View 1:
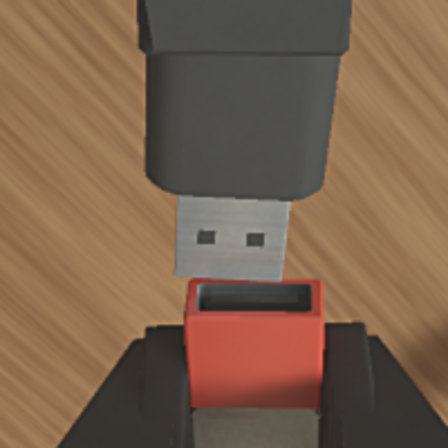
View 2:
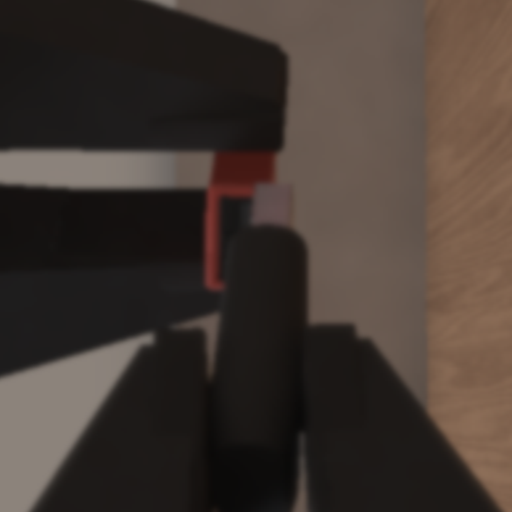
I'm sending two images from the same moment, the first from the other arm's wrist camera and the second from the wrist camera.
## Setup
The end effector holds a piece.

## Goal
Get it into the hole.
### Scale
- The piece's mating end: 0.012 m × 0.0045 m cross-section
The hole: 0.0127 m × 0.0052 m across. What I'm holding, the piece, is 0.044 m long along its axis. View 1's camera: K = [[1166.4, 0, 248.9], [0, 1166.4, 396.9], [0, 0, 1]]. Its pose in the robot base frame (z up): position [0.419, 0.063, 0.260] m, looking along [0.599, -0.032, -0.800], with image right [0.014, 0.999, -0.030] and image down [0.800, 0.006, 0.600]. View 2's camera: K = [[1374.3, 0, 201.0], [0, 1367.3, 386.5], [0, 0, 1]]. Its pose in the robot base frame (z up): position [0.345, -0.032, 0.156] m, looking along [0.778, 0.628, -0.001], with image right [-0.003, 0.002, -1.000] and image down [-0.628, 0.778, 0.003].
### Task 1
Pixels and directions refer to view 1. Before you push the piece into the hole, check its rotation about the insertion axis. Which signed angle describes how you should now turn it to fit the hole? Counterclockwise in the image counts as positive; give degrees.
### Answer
-3°

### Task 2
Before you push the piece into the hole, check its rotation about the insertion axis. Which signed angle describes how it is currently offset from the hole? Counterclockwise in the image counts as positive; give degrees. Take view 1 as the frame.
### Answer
+3°

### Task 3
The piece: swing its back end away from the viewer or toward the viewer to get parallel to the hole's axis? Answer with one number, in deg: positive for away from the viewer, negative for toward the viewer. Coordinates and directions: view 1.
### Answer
+1

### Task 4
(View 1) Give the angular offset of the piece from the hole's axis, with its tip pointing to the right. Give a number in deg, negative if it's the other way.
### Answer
-5

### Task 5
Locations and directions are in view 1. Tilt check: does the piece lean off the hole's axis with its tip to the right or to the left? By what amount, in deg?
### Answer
5° left

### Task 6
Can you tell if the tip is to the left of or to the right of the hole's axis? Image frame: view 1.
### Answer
left

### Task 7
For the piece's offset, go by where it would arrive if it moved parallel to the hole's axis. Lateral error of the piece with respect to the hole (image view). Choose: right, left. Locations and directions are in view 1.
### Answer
Left

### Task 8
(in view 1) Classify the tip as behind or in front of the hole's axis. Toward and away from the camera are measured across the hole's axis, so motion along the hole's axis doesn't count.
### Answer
behind

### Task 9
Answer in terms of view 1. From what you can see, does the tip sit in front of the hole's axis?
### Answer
no
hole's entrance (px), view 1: [254, 297]
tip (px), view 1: [227, 268]
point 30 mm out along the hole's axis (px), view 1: [250, 37]
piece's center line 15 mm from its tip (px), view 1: [236, 151]
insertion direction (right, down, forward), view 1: [0.02, 0.75, 0.67]
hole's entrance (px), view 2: [238, 240]
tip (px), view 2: [275, 223]
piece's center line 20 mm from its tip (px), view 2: [265, 333]
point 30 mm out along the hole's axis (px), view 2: [221, 394]
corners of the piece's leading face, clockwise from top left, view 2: [255, 181], [293, 182], [294, 262], [257, 261]
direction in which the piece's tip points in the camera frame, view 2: [0.09, -0.69, 0.72]
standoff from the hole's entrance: 0.7 mm
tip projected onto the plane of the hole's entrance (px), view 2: [275, 220]
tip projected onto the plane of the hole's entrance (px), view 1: [227, 273]

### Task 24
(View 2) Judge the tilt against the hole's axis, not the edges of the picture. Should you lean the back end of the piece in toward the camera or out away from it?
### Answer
toward

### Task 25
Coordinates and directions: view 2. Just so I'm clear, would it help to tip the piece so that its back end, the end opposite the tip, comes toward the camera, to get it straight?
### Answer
Yes
